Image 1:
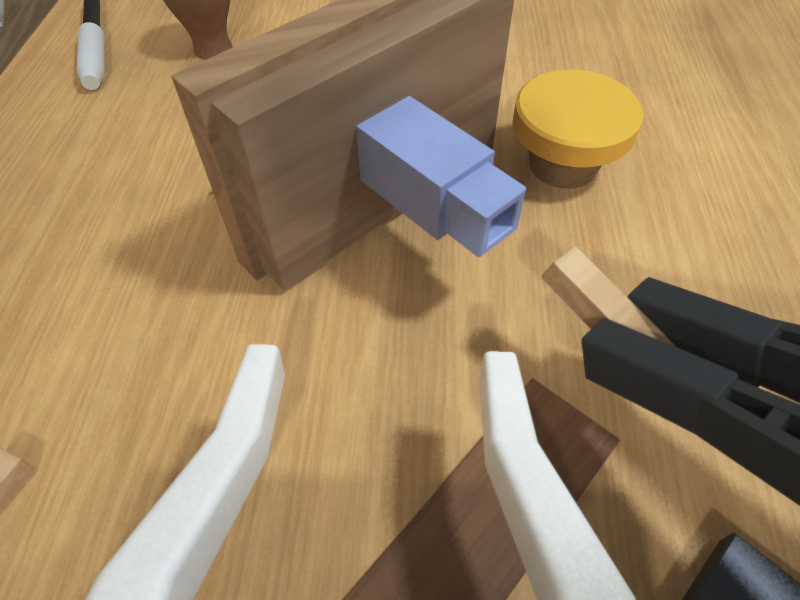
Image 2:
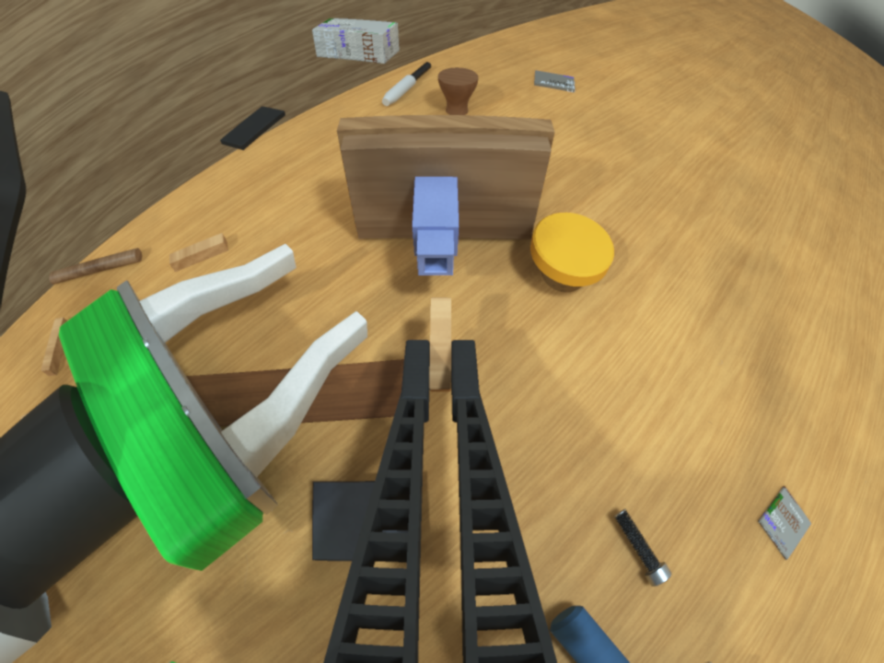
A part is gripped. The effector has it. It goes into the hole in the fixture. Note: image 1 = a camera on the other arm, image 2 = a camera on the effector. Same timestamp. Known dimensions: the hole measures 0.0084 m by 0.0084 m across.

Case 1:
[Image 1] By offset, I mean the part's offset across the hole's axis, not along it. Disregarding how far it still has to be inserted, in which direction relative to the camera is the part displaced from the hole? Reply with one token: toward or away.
away
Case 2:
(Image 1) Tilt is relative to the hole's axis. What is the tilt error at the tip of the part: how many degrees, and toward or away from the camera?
12° toward the camera
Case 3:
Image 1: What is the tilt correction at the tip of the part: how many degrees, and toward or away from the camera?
12° away from the camera
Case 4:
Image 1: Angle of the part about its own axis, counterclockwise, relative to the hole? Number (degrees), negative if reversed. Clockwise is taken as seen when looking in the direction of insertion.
0
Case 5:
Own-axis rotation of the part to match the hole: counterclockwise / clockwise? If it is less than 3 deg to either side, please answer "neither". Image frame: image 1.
neither
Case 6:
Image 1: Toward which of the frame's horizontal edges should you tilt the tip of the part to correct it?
Toward the bottom edge
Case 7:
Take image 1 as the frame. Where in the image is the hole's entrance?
(502, 223)
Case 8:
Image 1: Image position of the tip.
(557, 261)
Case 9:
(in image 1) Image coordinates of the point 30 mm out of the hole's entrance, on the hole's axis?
(610, 300)
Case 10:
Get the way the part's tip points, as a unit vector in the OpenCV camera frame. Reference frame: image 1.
[-0.65, -0.73, 0.22]
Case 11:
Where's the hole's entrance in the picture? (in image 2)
(435, 265)
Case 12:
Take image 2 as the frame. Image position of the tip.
(441, 300)
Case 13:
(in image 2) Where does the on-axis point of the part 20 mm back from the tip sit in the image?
(440, 353)
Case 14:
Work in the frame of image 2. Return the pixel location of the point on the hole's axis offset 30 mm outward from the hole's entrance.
(434, 333)
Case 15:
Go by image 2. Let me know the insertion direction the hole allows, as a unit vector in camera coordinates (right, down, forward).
[0.00, -0.87, 0.49]
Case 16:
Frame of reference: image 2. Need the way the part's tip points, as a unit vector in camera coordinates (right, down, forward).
[0.01, -0.97, 0.25]
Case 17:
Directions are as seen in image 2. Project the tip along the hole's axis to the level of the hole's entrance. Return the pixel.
(441, 268)
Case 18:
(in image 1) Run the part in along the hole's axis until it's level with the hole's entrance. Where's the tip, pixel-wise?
(507, 225)
